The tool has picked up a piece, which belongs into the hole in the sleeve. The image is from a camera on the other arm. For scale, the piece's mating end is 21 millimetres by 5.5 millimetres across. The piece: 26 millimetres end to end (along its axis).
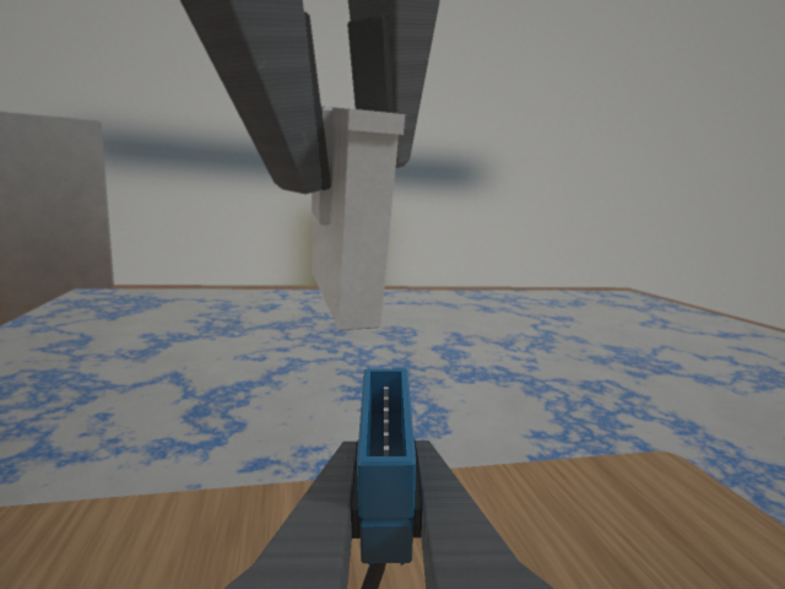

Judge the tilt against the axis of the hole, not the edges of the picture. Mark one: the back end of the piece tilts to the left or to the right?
right

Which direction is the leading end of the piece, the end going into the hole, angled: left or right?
left

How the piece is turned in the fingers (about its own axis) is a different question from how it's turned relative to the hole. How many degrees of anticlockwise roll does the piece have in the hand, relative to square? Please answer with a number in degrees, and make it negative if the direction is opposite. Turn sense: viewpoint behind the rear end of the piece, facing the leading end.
-29

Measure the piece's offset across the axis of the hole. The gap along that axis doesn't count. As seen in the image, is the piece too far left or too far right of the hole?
Too far left

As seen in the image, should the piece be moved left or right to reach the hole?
Right

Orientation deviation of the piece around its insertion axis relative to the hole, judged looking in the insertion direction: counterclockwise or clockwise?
counterclockwise

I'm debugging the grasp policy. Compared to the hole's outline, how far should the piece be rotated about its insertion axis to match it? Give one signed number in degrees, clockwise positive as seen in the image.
18°

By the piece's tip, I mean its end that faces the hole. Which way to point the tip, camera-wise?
Away from the camera.
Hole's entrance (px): (386, 408)
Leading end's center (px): (341, 297)
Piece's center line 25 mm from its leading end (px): (351, 114)
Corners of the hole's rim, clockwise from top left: (370, 371), (401, 371), (406, 456), (365, 456)
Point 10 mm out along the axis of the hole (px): (385, 357)
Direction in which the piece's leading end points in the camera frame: [-0.09, 0.92, 0.38]
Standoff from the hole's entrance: 0.021 m
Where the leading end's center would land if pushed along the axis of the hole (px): (347, 409)
